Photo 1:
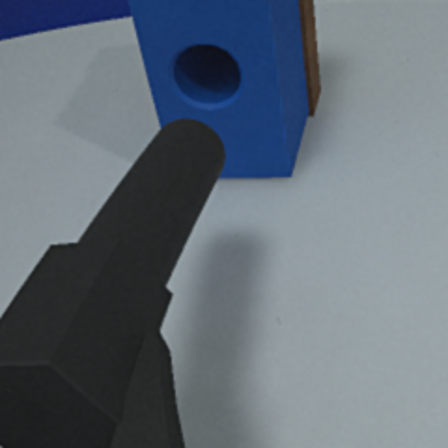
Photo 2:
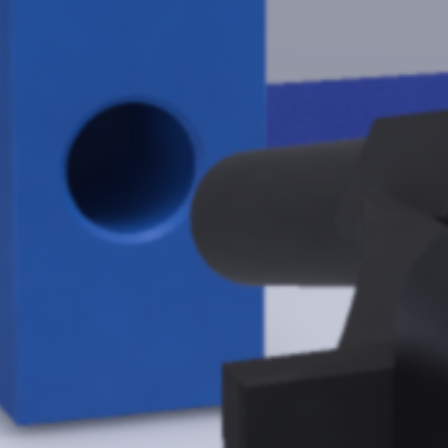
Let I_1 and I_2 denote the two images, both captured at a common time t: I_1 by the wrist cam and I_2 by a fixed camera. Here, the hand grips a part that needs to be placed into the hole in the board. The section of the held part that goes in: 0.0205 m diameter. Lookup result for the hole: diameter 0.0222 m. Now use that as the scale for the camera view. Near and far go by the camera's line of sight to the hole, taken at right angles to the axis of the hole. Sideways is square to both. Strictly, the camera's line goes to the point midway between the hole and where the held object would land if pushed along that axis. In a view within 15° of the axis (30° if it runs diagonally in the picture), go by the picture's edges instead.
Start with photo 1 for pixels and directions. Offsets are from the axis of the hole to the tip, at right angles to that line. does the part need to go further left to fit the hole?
yes

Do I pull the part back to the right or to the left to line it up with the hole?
left

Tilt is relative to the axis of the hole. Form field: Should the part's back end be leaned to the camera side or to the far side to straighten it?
The back end should be leaned 12.1° to the far side.
